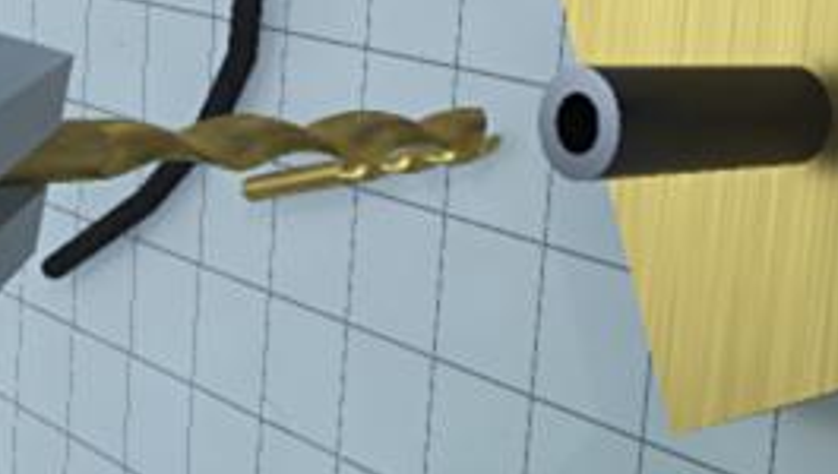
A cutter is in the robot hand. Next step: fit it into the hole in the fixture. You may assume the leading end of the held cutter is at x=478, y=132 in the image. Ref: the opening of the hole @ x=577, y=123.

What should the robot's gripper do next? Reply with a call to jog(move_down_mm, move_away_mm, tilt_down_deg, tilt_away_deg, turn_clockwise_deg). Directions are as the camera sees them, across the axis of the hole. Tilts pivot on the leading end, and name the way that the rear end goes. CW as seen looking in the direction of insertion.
jog(-0.5, 0.6, 0, 0, 0)
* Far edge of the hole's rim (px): x=555, y=124
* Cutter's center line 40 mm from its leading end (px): x=122, y=148
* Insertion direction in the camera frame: [0.66, -0.03, 0.75]
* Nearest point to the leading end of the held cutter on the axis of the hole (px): x=474, y=127
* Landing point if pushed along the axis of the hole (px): x=581, y=127
